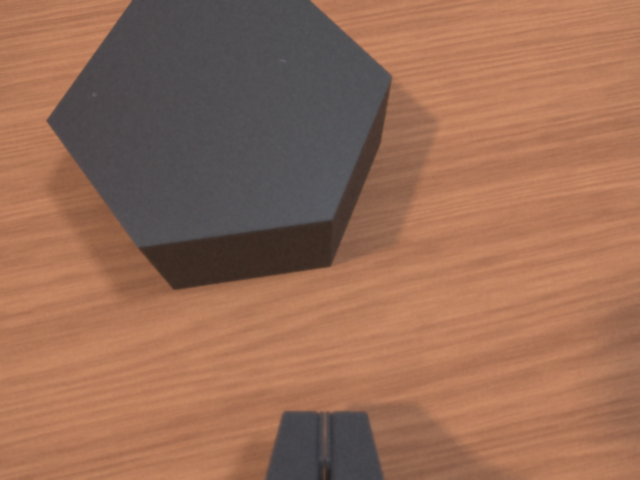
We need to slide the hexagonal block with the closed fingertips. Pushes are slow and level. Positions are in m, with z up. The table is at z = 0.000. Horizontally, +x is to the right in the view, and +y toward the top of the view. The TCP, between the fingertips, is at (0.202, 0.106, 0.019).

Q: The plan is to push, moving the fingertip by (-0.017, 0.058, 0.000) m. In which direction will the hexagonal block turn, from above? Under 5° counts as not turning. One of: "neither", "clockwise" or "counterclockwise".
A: neither

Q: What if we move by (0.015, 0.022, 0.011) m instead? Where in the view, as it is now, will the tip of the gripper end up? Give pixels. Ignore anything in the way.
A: (396, 326)
